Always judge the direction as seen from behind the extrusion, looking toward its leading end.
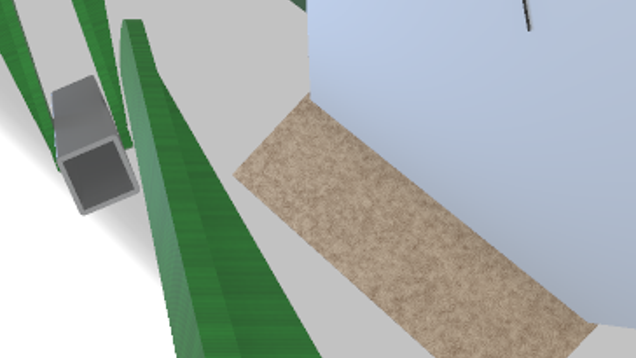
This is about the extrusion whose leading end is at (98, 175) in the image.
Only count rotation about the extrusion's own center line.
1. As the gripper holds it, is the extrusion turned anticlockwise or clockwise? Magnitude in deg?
clockwise, 4°
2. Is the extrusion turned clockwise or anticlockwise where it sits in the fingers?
clockwise
